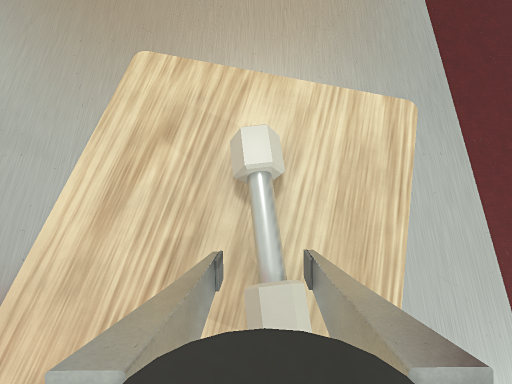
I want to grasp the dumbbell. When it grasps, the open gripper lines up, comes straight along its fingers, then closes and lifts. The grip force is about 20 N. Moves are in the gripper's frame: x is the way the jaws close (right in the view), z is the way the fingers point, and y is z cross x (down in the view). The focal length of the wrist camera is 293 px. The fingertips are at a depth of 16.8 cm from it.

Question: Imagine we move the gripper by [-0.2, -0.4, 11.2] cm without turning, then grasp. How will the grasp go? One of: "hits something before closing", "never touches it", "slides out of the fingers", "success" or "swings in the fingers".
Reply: success

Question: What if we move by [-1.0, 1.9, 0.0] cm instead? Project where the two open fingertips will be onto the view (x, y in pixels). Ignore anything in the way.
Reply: [207, 296] and [286, 295]

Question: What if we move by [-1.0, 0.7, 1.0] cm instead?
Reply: [210, 271] and [285, 270]

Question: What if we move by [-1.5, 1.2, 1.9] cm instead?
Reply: [204, 273] and [276, 272]

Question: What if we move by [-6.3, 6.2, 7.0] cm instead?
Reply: [160, 311] and [215, 311]

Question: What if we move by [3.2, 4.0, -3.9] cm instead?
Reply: [285, 377] and [388, 376]

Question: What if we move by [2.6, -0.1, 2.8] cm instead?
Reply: [267, 248] and [336, 247]

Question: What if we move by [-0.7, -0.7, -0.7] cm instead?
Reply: [208, 256] and [291, 254]
